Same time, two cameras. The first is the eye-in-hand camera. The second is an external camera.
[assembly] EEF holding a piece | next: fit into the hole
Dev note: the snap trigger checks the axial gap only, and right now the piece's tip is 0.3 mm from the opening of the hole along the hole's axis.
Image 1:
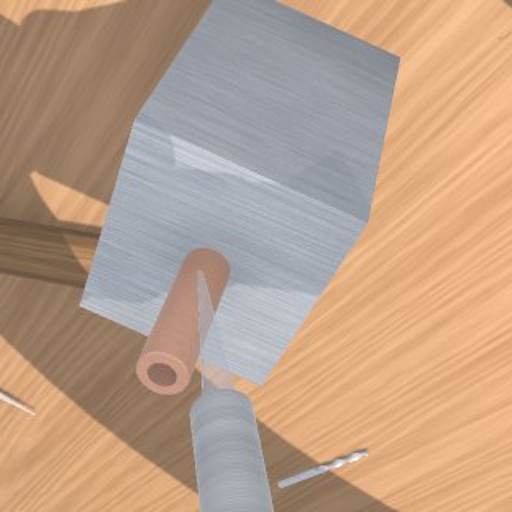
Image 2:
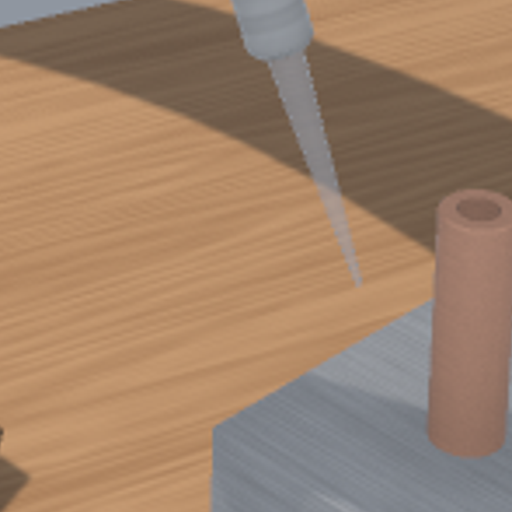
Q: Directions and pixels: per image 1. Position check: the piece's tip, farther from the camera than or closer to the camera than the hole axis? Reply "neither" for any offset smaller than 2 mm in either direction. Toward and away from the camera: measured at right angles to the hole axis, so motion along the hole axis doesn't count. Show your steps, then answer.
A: Image 1: tip at [200, 272], hole at [162, 374]
Image 2: tip at [359, 284], hole at [479, 209]
Let g be the gap along the axis, d the offset away from image 1's camera, and s the offset to the right in image 1
s ≈ -0.9 mm
In image 1 it looks -19.9 mm out along the axis: 0.7 g + 0.71 d = -19.9
In image 2 it looks -16.0 mm across the axis (right is positive): 0.59 d - 0.81 s = -16.0
Solving: g = 0.3 mm, d = -28.4 mm
Answer: closer

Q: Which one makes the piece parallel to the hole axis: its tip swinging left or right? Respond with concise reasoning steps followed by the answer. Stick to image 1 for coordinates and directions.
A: Tip at [200, 272]
50 mm back along its center line: [230, 472]
If it were straight, that would be at [115, 470]
The difference has a component of 104.4 px right
At about 7.07 px/mm, that's 104.4 / 7.07 = 14.8 mm
Its back end leans asin(14.8 / 50) = 17° that way, so its tip points left
Answer: right

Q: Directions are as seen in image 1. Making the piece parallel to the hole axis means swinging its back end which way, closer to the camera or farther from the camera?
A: farther

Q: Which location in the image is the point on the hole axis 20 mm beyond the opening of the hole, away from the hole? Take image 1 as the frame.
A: [134, 440]

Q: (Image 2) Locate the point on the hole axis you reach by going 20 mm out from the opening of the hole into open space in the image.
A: [486, 89]

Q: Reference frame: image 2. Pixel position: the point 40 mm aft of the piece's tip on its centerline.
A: [276, 27]

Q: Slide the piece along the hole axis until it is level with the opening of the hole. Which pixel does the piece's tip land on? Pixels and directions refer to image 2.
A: [359, 286]

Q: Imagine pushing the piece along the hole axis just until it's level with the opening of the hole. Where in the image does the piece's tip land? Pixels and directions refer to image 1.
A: [200, 271]

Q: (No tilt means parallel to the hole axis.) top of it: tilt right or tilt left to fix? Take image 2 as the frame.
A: right
